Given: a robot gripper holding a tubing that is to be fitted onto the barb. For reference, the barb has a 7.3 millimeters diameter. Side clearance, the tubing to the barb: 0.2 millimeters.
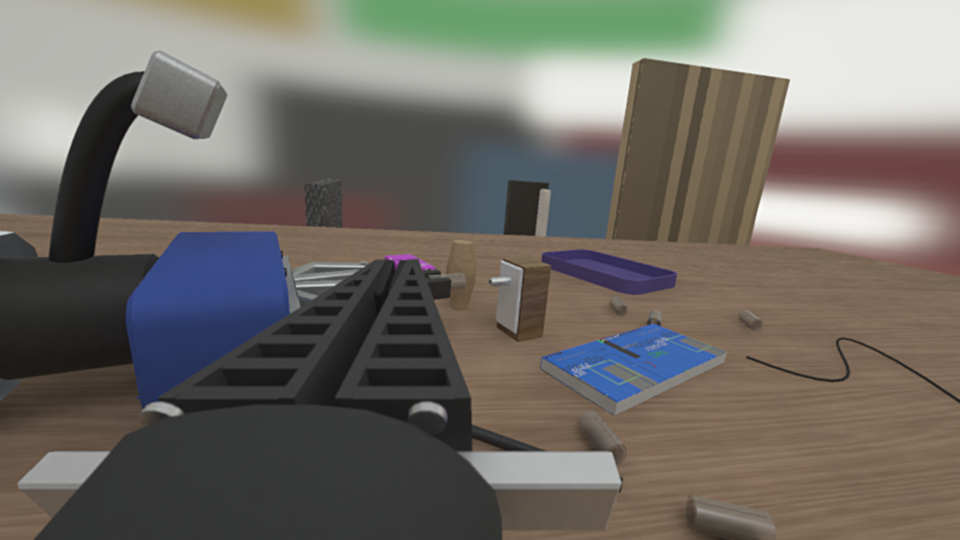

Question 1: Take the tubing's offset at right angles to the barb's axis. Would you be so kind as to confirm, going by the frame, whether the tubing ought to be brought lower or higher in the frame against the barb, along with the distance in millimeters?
Lower, 3 mm
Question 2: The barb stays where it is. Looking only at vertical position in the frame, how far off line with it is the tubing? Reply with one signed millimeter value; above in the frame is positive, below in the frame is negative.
+3 mm
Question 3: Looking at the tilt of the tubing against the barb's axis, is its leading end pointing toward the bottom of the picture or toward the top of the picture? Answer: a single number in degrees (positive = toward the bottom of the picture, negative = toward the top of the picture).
+0.4
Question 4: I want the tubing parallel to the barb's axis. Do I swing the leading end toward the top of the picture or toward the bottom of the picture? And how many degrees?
up, 0.4 degrees
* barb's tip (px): [490, 282]
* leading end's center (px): [462, 281]
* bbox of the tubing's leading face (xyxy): [458, 273, 466, 289]
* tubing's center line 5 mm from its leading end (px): [455, 281]
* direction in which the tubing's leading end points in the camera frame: [0.87, -0.06, 0.49]
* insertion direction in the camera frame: [0.86, -0.07, 0.51]
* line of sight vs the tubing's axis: 63.1 degrees
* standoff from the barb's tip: 23 mm
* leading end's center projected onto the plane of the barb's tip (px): [490, 278]
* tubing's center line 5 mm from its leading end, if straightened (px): [456, 282]
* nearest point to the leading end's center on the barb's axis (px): [462, 285]
